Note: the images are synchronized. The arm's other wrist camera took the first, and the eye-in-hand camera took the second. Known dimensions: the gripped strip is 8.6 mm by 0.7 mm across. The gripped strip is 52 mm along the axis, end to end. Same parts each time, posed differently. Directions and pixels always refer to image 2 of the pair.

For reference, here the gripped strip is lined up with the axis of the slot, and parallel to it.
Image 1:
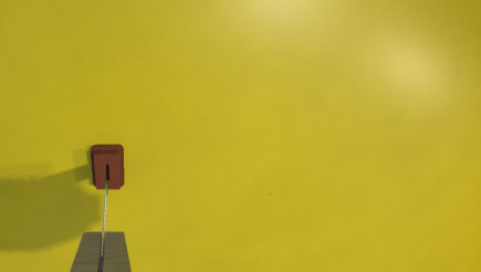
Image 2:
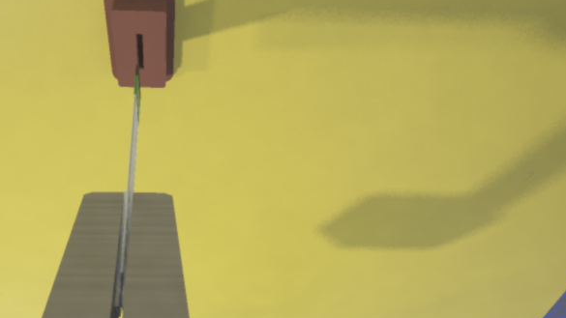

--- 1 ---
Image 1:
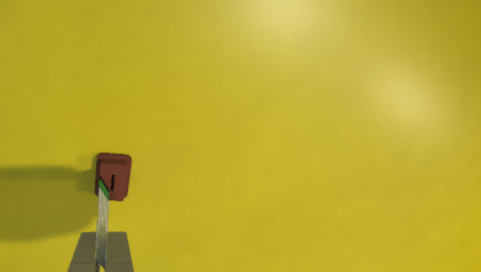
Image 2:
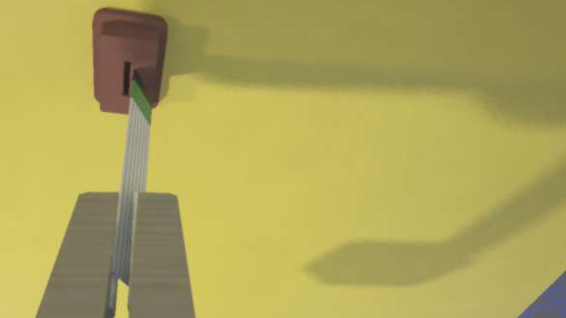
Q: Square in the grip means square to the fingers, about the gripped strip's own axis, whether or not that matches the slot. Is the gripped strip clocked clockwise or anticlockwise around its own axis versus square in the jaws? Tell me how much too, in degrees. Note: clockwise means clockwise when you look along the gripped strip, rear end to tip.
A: anticlockwise, 25.3 degrees
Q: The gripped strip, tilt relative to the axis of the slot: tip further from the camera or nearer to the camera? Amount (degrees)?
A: further, 1.0 degrees
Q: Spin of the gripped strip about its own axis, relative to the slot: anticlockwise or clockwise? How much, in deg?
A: anticlockwise, 32.1 degrees
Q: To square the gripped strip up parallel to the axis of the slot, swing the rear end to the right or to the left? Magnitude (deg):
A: right, 0.7 degrees
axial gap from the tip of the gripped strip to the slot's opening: 0.5 mm
